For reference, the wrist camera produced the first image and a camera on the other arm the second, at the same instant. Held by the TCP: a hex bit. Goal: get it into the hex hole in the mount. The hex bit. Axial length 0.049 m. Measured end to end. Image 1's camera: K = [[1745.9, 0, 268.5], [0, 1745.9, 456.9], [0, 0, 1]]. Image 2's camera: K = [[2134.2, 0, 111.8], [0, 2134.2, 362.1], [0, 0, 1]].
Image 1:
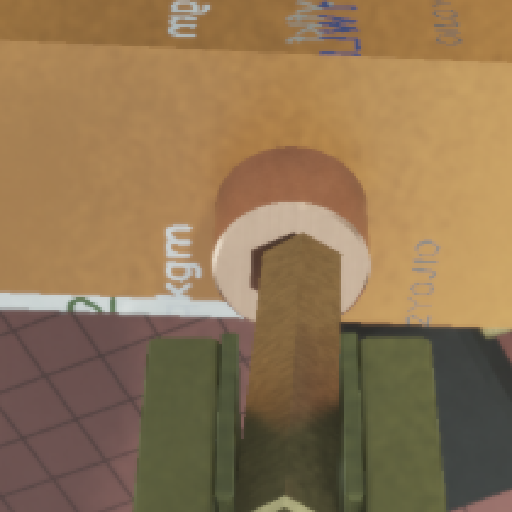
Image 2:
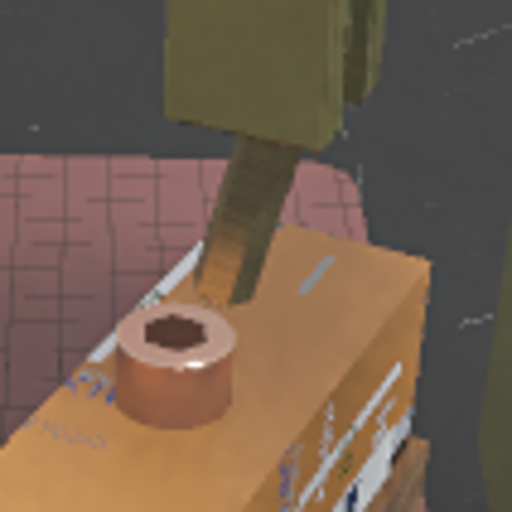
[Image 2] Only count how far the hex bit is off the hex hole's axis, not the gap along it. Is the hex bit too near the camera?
Yes
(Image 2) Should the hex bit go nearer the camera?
No
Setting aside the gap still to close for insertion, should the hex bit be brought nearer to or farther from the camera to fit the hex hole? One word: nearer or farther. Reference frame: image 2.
farther
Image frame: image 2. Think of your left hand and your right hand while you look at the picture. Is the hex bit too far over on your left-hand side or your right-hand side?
It's too far over on the right-hand side.
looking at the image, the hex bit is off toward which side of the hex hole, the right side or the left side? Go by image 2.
the right side
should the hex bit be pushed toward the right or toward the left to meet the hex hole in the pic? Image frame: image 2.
toward the left
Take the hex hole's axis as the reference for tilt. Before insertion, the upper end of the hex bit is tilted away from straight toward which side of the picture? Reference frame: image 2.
Right
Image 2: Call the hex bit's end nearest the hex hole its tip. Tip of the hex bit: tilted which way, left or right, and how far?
12° to the left
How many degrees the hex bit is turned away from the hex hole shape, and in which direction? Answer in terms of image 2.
3° counterclockwise
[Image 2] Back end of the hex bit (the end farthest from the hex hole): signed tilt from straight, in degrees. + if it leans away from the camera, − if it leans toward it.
-2°
